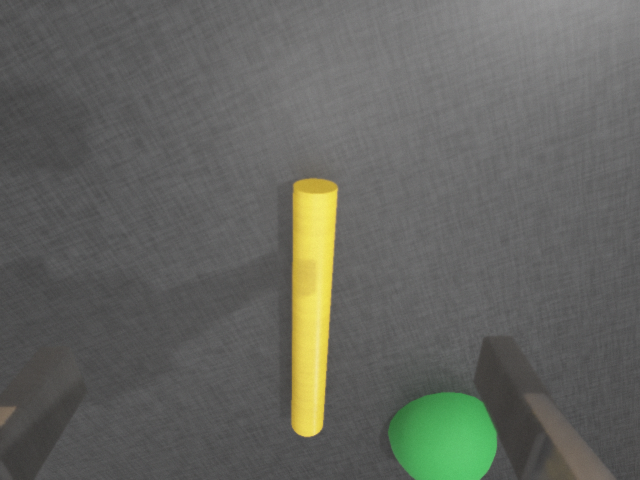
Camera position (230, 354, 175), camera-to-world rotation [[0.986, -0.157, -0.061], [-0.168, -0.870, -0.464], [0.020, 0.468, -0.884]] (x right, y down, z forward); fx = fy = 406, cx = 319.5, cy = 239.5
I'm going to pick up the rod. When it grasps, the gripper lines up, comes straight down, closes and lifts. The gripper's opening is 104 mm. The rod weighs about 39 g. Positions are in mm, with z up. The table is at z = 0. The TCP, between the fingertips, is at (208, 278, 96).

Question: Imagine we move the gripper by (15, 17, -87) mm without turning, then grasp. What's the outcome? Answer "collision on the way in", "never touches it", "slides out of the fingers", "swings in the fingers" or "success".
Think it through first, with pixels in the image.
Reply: Open fingertips: (198, 183) and (440, 178)
Their height above the table: 9 mm
Way in: clear.
The fingers overlap it by 10 mm from their tips.
Width at the pads: 18 mm
Once gripped, the pads press on it about 5° from head-on.
Weight: about 39 g
Center of mass: (310, 324), 75 mm horizontally from the middle of where it's gripped
The pads can hold that.
Answer: success
